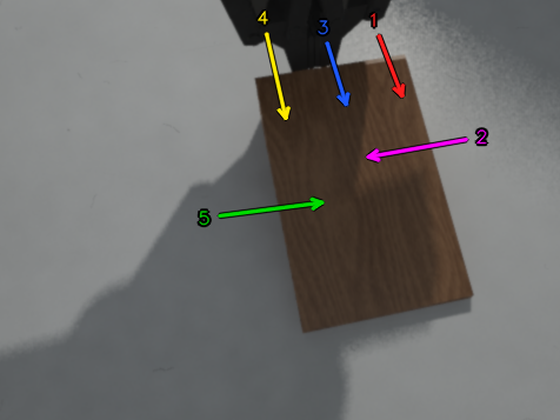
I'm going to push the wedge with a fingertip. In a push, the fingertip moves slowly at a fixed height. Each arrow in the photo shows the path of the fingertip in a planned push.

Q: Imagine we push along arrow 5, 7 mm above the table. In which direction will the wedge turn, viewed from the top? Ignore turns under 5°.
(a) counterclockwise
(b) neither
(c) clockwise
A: a
